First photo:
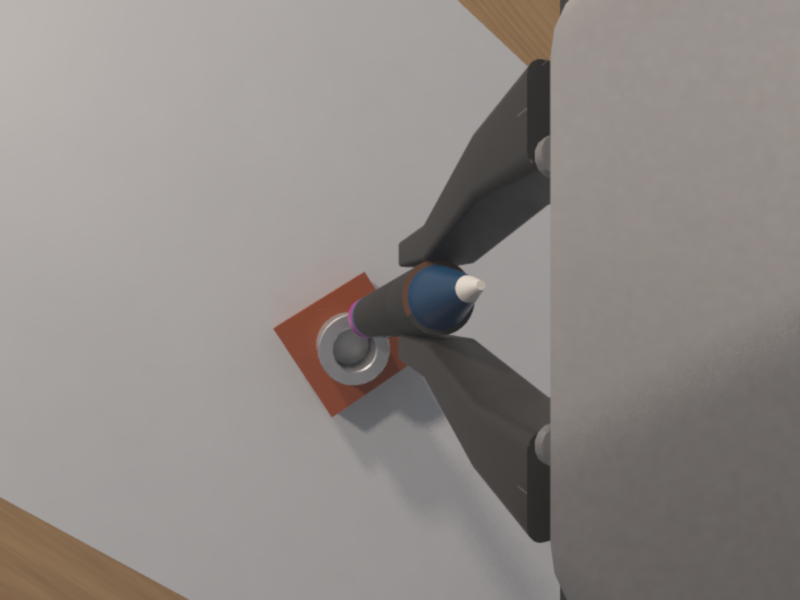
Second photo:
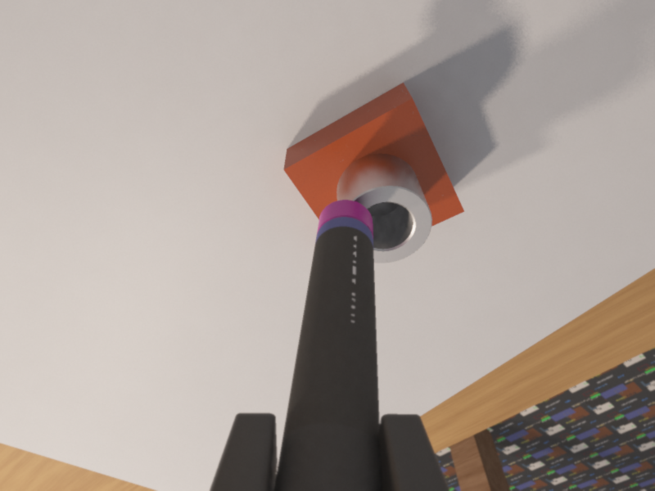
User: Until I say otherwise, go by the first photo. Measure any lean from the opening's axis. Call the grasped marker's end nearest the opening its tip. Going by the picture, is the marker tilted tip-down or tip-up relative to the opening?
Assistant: tip-down
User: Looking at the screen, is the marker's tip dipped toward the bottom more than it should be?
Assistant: Yes
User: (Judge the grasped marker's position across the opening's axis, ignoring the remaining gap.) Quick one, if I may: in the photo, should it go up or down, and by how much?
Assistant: Down, 14 mm
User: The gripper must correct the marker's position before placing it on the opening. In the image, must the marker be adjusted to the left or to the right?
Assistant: To the left
